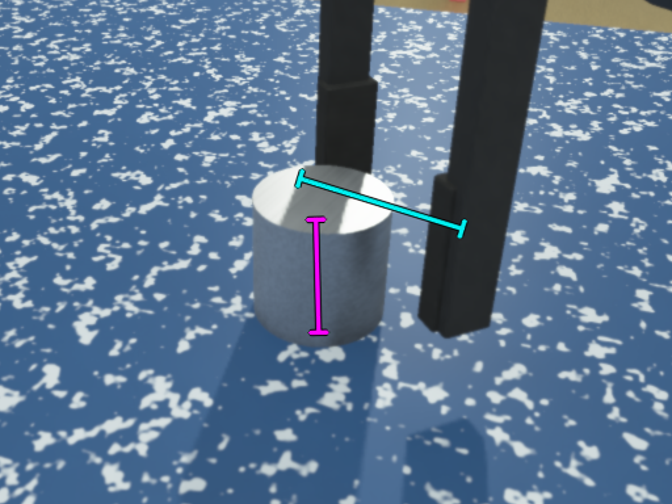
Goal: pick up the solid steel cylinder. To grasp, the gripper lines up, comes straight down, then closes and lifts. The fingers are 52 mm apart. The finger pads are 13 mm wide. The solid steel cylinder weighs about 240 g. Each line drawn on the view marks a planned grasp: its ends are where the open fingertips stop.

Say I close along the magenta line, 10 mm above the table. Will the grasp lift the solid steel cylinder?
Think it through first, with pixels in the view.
Open fingertips: (318, 332) and (315, 219)
Way in: clear.
The fingers overlap it by 23 mm from their tips.
Width at the pads: 34 mm
Once gripped, the pads press on it head-on.
Weight: about 240 g
Center of mass: (320, 253), 1 mm horizontally from the middle of where it's gripped
The pads can hold that.
Answer: Yes
